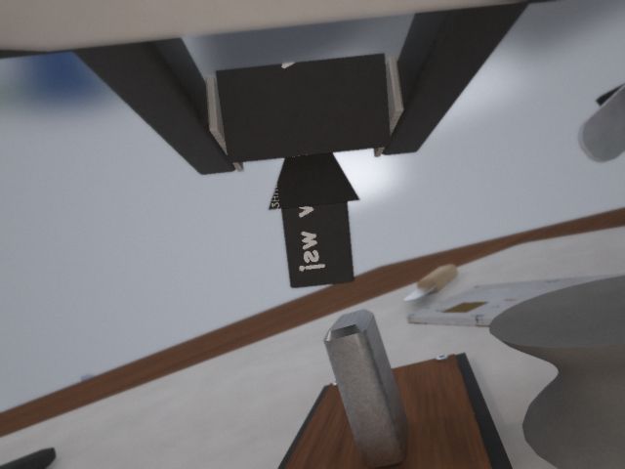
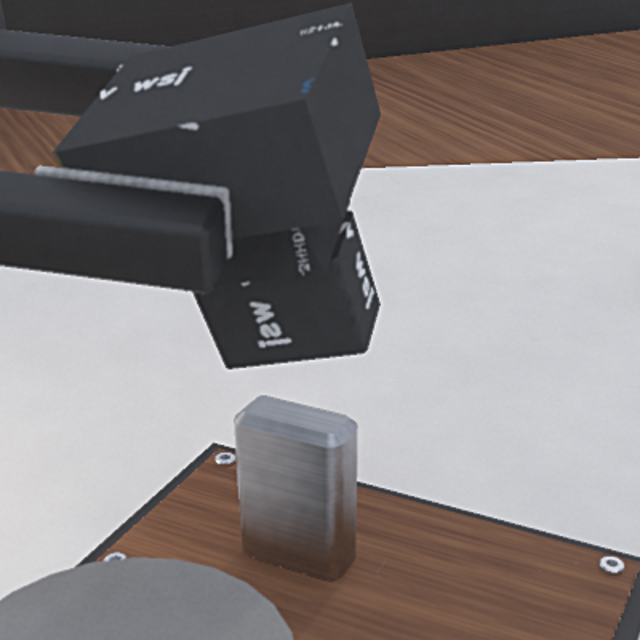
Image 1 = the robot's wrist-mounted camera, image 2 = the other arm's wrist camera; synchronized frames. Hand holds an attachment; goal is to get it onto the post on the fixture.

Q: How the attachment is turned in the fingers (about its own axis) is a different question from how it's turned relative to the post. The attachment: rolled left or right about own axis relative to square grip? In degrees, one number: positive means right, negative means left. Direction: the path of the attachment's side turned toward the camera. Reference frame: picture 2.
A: 0
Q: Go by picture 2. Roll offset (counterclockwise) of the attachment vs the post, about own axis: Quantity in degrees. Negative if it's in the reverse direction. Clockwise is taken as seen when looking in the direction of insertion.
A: 13
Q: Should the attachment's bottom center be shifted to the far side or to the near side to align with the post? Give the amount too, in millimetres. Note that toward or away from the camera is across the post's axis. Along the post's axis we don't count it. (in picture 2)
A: Near side, 3 mm
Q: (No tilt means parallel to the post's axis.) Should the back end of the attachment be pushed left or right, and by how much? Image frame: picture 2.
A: Right, 17°
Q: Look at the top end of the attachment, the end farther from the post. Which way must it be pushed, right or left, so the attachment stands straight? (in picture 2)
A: Right
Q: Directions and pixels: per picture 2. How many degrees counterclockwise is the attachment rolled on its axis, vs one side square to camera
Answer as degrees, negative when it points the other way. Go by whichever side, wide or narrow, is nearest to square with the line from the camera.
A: -24
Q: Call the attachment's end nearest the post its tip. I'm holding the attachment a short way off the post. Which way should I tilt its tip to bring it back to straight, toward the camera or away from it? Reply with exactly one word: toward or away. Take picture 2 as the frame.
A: toward
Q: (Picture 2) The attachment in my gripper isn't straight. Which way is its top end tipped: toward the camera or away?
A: Toward the camera.
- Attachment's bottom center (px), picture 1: (320,270)
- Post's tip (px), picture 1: (348,319)
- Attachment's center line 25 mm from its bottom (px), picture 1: (311,185)
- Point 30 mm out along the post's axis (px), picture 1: (316,220)
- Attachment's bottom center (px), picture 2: (303,336)
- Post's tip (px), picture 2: (295,413)
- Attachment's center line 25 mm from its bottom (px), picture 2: (262,226)
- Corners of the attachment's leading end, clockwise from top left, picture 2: (246,320), (381,302), (367,354), (224,371)
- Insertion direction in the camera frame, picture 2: [0.01, 0.83, 0.55]
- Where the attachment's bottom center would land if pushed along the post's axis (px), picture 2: (304,406)
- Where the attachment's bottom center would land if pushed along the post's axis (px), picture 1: (336,322)
